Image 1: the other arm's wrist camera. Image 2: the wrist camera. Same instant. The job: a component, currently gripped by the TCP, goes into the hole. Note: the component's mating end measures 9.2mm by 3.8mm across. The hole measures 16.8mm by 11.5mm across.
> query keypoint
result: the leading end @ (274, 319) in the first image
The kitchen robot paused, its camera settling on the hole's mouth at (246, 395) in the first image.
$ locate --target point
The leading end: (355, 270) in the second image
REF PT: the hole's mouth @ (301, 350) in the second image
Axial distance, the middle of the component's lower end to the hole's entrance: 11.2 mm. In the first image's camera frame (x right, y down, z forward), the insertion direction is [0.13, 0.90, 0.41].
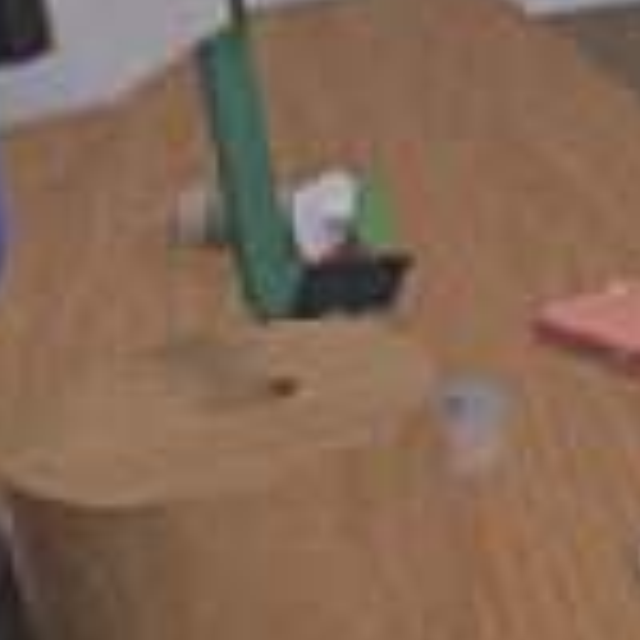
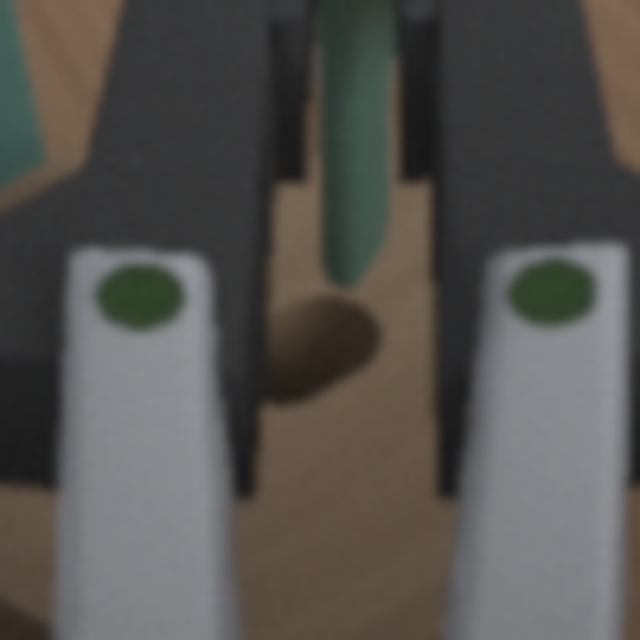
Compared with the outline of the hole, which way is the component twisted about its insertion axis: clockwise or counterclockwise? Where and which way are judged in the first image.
It's twisted counterclockwise.

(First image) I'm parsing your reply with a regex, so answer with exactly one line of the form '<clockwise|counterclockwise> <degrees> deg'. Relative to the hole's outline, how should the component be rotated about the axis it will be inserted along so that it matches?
clockwise 25 deg

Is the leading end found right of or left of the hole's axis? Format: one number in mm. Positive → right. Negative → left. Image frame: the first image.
+6.8

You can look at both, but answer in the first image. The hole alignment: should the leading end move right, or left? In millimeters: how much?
left, 6.8 mm

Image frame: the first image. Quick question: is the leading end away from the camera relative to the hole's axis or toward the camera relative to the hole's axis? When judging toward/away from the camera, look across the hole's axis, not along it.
away

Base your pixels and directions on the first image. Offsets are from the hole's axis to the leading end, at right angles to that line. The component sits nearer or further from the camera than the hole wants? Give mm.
Further, 1.2 mm.
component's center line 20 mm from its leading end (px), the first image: (251, 198)
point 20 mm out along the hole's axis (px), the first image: (222, 278)
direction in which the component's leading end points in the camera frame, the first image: [0.13, 0.90, 0.41]
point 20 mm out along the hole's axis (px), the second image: (297, 270)
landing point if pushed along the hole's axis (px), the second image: (355, 315)
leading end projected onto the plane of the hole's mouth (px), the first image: (287, 384)
